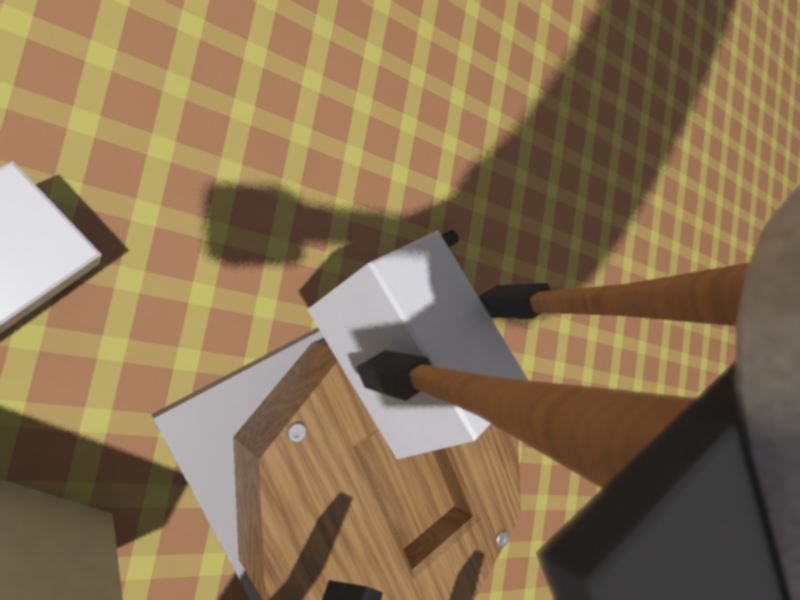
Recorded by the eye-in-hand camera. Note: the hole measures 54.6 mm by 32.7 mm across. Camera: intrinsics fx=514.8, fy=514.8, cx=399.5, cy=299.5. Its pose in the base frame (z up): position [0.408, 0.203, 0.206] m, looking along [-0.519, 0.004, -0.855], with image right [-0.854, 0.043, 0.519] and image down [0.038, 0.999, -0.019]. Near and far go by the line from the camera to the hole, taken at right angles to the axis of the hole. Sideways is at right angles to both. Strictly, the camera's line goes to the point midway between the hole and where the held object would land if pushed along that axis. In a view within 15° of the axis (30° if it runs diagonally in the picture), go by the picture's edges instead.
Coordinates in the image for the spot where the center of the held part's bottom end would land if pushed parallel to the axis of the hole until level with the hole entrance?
(363, 358)
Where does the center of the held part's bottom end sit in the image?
(383, 361)
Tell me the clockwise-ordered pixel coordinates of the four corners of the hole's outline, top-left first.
(359, 447), (428, 400), (476, 517), (415, 572)
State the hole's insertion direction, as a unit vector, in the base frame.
[0.00, 0.00, -1.00]
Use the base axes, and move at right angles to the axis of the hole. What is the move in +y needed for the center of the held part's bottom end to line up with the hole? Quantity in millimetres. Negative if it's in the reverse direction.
50.0
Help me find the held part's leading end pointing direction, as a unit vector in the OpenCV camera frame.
[-0.59, 0.36, 0.72]
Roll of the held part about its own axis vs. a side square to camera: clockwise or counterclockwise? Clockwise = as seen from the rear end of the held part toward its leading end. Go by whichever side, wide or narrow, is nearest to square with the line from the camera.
counterclockwise
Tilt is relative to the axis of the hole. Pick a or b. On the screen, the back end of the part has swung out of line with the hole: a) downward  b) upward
b
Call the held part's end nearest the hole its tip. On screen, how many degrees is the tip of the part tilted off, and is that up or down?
22°, down
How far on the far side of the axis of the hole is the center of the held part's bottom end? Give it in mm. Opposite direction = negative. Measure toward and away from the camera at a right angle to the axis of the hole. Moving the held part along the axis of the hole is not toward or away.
-42.1
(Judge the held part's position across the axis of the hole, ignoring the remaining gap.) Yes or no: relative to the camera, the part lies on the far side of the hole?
No
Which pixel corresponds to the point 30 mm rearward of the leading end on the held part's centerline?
(442, 333)
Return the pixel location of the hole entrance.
(421, 485)
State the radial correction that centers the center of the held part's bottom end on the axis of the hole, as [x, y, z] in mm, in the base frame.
[-22.4, 50.0, 0.0]
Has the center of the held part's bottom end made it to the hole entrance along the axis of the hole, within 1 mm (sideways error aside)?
no
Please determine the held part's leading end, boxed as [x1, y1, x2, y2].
[309, 279, 449, 455]
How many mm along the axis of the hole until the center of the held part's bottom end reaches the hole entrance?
14.7 mm
